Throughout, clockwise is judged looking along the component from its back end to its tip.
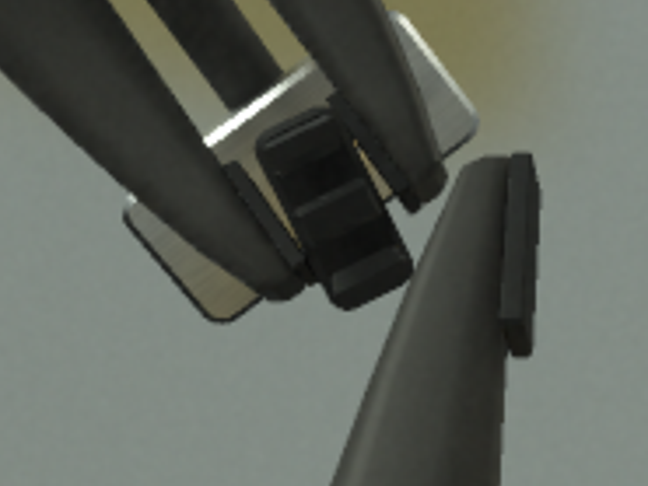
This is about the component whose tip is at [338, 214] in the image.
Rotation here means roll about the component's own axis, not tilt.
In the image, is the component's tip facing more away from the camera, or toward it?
Toward

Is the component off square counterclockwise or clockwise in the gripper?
Counterclockwise
